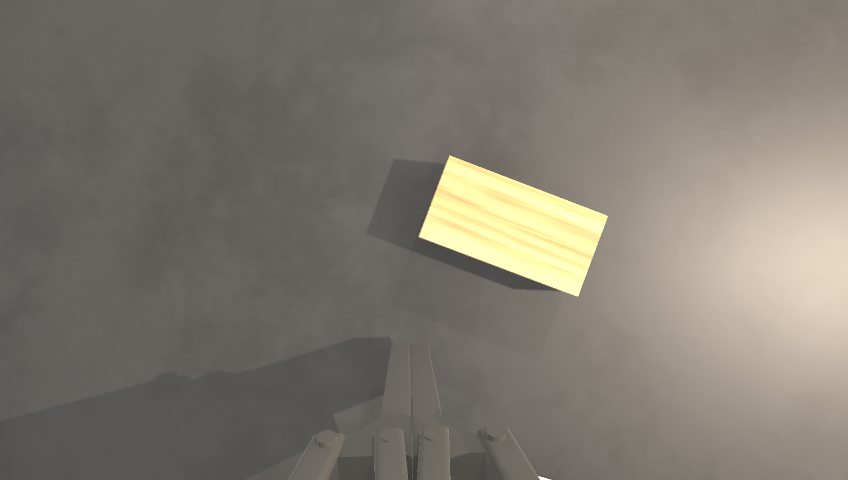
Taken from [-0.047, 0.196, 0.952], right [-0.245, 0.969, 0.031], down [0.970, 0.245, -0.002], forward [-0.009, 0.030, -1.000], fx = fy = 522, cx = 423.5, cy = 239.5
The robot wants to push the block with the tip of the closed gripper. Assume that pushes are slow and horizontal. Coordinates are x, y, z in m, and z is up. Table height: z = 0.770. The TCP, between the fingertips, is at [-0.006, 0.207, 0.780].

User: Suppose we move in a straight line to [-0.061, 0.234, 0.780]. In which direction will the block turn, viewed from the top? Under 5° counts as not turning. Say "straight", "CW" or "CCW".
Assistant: CCW

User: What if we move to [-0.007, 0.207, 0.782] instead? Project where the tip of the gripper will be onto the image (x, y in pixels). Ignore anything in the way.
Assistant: [411, 366]

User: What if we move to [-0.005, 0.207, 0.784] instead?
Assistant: [409, 375]

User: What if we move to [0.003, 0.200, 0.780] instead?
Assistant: [382, 389]
